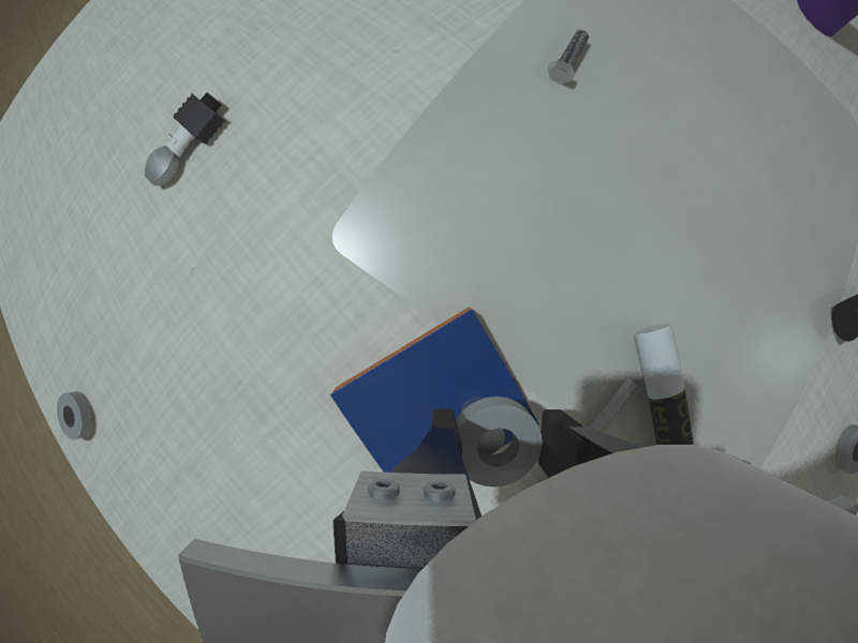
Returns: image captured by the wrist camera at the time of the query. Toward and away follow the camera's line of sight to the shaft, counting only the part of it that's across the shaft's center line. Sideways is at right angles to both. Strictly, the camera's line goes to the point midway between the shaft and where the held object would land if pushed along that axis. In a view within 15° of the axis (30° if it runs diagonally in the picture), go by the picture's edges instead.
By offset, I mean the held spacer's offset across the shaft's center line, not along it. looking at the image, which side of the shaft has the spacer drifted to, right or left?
right
